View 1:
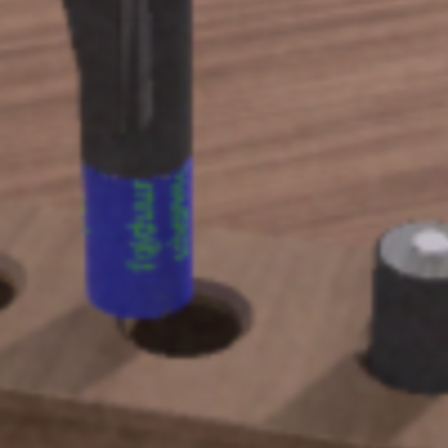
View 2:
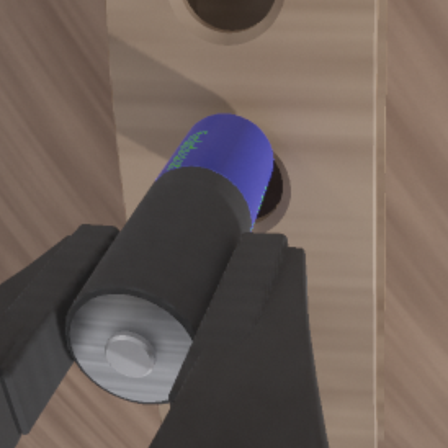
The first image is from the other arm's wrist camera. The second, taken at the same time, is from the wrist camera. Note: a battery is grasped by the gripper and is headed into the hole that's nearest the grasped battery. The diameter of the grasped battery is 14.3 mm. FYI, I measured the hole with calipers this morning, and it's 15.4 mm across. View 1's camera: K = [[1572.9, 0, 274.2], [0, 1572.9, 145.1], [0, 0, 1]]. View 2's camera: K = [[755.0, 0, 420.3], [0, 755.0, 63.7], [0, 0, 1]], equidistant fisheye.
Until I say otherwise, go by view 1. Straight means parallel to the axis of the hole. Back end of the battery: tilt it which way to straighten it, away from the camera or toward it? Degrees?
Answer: Toward the camera, 2°
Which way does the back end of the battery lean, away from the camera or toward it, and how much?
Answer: Away from the camera, 2 degrees.
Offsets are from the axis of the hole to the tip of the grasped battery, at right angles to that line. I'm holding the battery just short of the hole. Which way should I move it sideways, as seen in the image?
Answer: Right.
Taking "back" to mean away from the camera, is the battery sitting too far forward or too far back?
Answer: too far back
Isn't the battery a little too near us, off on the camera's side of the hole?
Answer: No
